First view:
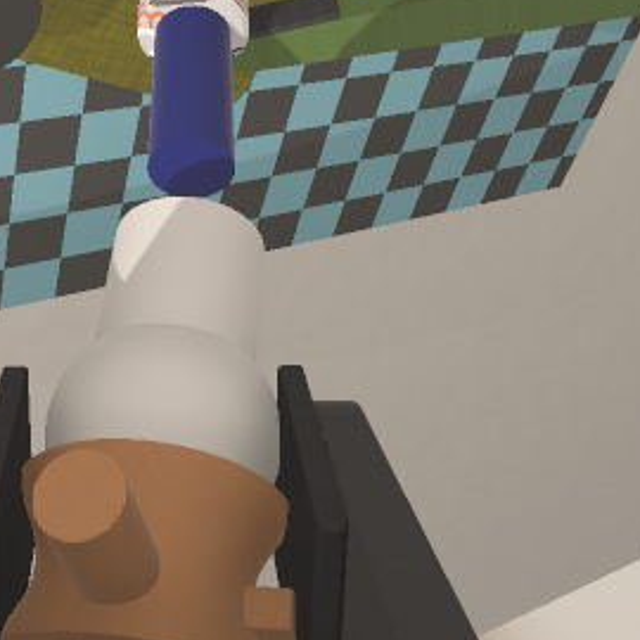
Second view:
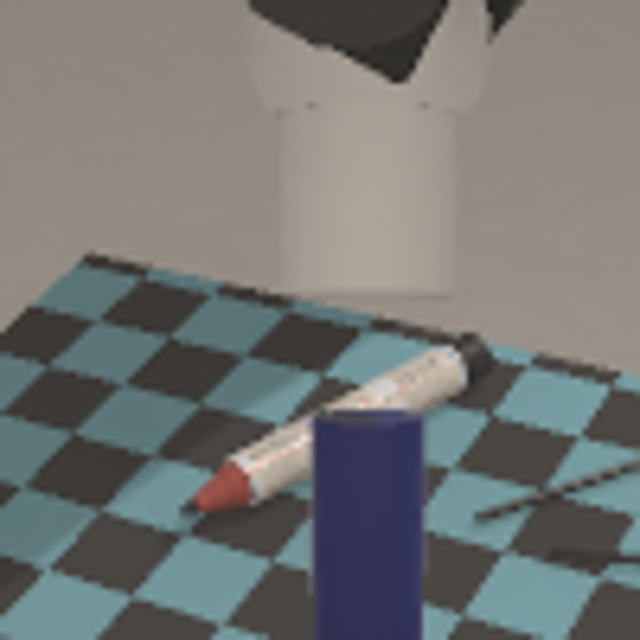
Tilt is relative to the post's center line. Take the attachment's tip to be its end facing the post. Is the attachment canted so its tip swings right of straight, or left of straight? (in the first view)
Right
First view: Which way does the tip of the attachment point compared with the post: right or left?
Right
